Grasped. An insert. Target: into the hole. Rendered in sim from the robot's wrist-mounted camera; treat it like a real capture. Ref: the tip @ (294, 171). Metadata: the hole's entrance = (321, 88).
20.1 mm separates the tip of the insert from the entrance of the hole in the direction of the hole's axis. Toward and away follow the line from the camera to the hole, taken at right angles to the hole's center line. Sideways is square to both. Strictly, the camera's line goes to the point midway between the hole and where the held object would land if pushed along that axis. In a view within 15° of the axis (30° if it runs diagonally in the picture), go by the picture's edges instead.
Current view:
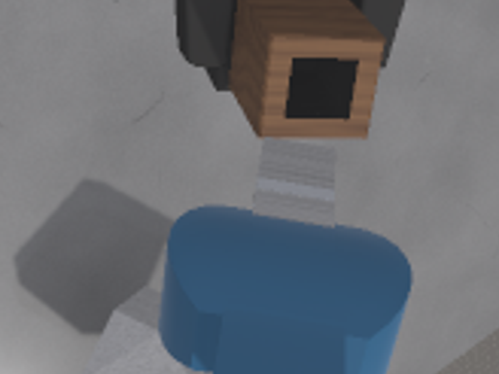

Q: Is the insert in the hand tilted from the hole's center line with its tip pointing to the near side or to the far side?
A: Far side
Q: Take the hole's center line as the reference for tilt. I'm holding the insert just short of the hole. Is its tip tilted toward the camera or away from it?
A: Away from the camera.
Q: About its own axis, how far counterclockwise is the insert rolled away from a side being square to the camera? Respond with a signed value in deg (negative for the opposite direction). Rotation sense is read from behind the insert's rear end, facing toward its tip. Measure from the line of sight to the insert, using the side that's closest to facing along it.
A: -5
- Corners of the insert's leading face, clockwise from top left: (265, 136), (333, 148), (321, 205), (256, 194)
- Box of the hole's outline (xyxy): [284, 57, 359, 119]
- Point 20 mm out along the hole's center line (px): (365, 151)
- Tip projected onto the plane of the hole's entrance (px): (256, 106)
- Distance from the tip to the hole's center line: 9.5 mm
